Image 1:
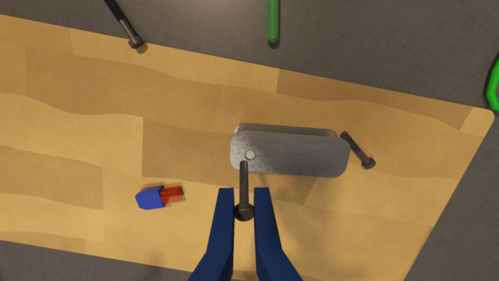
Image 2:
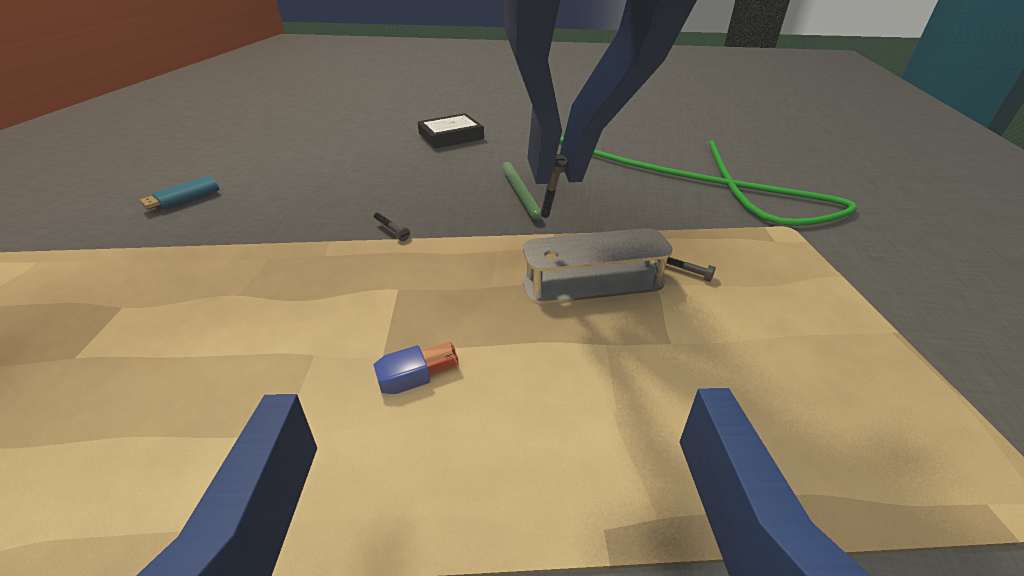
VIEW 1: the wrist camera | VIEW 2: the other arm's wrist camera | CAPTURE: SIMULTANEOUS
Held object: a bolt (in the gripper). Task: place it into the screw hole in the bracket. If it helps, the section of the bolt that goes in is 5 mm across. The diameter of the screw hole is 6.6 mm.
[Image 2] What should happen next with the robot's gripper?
Tilt the bolt's tail end 9° left and 16° away from the camera, pivoting on its leading end. Shift the bolt 5 mm right and 3 mm toward the camera. Then push it straight in.
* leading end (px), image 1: x=243, y=163
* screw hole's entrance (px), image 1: x=250, y=155
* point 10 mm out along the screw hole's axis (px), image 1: x=249, y=161
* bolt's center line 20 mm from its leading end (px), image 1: x=244, y=188
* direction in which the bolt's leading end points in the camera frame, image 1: [-0.03, -0.58, 0.81]
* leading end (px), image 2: x=544, y=214
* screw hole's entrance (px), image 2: x=551, y=254
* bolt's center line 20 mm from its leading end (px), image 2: x=551, y=186
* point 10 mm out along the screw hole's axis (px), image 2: x=552, y=239
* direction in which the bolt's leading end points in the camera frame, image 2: [-0.12, 0.58, 0.81]
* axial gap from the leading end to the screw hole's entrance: 23 mm
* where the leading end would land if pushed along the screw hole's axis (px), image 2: x=543, y=250
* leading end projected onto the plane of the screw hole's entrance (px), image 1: x=245, y=149
